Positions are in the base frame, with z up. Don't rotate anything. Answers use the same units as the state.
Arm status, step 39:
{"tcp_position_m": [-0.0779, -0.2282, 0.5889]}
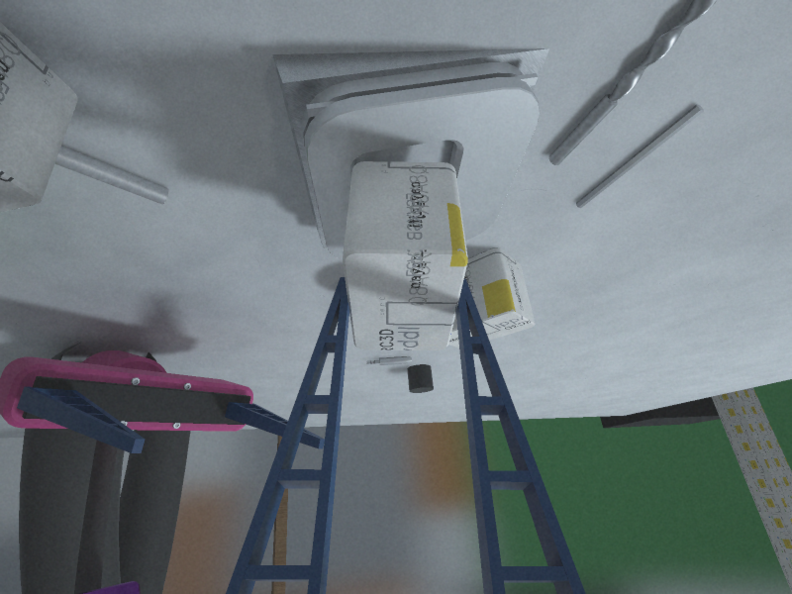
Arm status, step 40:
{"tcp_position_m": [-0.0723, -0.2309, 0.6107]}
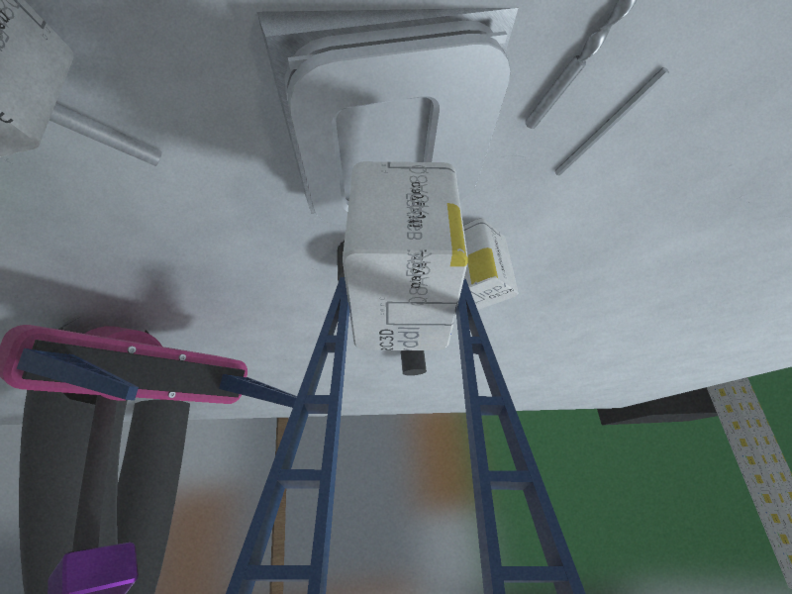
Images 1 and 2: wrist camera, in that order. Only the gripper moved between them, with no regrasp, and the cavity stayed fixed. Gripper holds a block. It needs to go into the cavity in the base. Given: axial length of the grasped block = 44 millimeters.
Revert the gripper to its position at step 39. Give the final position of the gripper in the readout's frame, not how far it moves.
[-0.0779, -0.2282, 0.5889]
